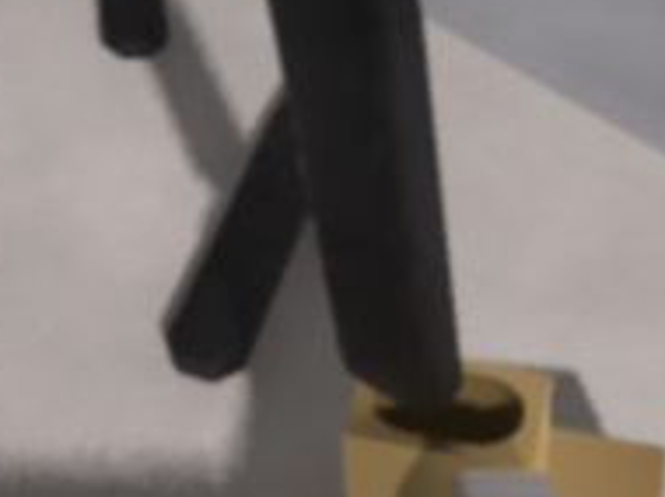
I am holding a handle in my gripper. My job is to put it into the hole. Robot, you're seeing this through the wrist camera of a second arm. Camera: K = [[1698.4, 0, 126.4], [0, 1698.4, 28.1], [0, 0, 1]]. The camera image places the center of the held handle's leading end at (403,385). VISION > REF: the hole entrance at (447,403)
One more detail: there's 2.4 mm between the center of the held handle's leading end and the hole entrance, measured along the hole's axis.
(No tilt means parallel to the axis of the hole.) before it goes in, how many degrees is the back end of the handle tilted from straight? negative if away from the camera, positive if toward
+12.5°

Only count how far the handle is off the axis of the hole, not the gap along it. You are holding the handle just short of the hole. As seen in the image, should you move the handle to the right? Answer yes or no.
Yes

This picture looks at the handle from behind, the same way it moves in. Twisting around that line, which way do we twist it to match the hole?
Counterclockwise.

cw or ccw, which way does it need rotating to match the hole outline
ccw

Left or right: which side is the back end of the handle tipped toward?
Left

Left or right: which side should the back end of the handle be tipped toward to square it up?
Right
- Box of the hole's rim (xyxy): [370, 364, 525, 445]
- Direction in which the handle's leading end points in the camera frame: [0.20, 0.67, 0.72]
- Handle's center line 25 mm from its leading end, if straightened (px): (397,202)
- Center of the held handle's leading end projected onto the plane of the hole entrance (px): (404,401)
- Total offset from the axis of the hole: 4 mm
